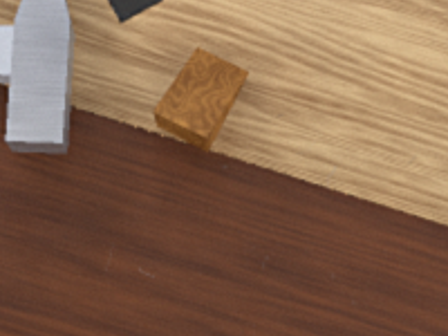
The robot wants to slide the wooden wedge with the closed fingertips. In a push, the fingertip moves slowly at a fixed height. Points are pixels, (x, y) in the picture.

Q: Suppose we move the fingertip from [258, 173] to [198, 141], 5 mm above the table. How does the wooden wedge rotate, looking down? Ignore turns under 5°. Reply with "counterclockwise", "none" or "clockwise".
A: clockwise

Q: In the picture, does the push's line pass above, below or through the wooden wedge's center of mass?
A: Below it

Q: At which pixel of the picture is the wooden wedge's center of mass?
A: [196, 105]
